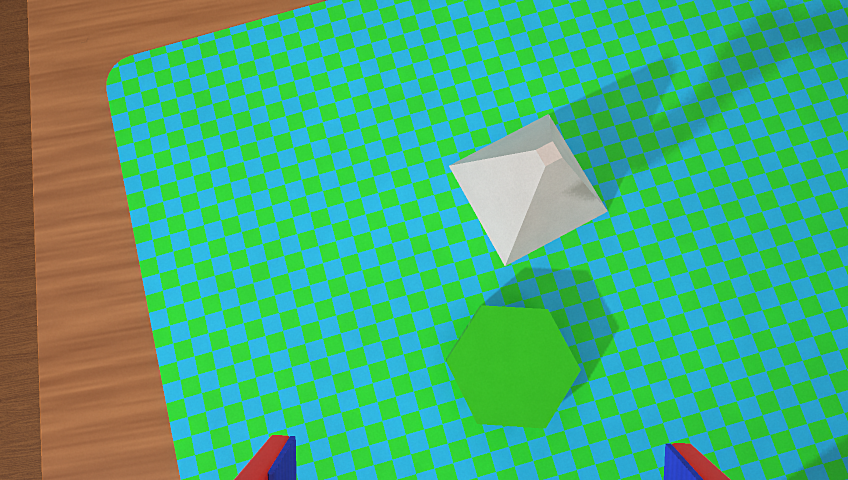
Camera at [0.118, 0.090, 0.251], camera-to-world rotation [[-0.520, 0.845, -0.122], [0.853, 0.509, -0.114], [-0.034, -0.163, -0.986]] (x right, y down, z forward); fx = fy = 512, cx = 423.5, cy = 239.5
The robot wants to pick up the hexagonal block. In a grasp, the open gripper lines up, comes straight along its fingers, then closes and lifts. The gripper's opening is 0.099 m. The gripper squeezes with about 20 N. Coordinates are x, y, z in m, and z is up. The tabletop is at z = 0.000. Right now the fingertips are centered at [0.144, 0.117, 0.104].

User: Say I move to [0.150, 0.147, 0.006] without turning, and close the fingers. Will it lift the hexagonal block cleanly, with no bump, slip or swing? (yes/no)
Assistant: no

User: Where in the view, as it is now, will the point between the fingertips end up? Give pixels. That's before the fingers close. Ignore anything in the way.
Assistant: [513, 453]

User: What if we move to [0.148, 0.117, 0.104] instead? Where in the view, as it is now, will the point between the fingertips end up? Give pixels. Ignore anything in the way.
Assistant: [471, 473]

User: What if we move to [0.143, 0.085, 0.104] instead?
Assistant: [379, 392]

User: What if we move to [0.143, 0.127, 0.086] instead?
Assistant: [505, 461]

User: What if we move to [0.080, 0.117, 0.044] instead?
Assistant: [548, 279]

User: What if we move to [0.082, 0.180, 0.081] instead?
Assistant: [744, 376]

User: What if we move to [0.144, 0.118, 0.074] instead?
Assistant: [474, 439]
